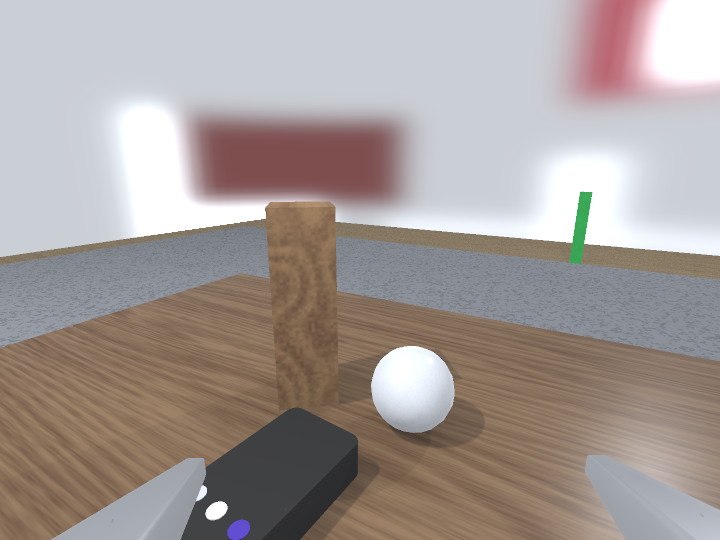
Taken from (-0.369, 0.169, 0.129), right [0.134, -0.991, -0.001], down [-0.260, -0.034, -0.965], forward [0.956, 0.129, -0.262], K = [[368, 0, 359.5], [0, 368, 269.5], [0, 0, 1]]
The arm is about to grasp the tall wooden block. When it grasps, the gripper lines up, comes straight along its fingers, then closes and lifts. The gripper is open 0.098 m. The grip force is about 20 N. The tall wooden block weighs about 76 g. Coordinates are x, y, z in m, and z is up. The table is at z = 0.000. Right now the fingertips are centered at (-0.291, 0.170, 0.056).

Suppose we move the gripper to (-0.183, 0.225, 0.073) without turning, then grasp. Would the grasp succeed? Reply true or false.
true

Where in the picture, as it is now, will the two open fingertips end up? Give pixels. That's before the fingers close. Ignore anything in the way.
(213, 276) and (394, 275)

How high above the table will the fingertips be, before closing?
0.073 m
